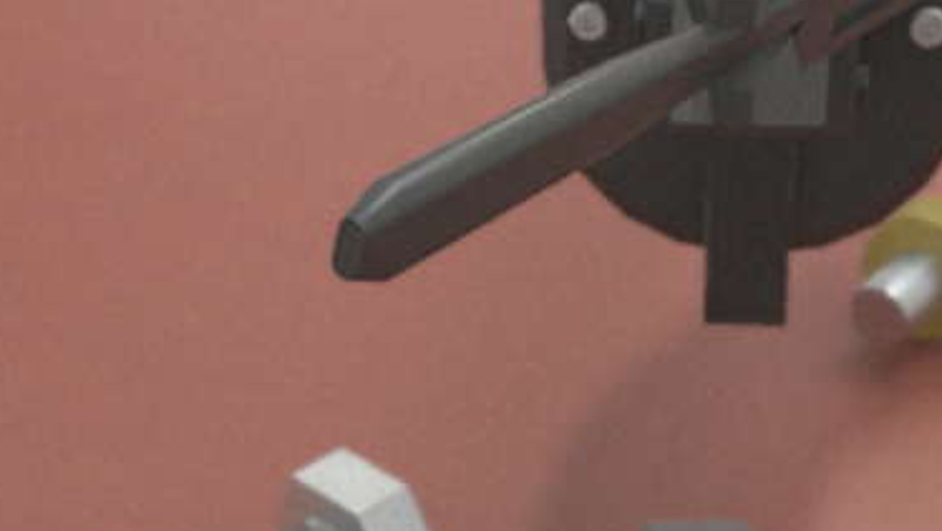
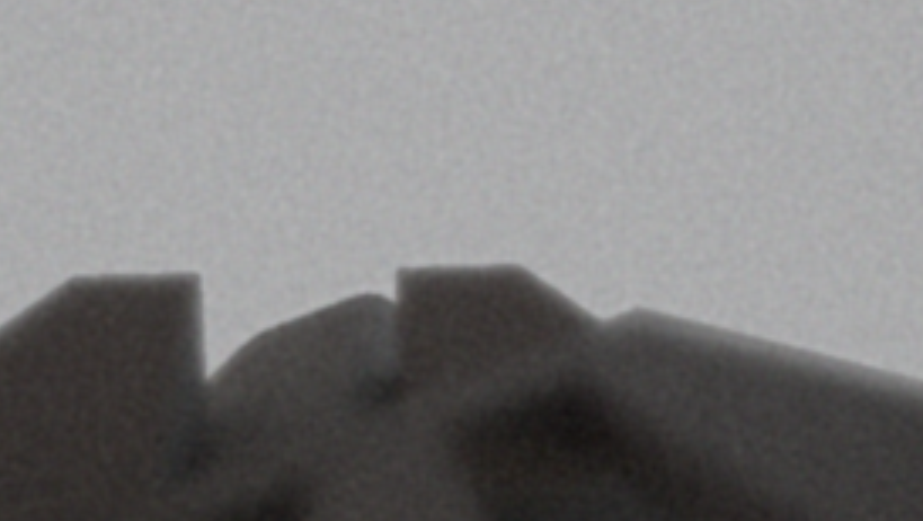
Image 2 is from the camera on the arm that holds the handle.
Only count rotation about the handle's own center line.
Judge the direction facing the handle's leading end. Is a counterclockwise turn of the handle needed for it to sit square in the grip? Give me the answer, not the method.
yes
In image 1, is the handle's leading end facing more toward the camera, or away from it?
toward
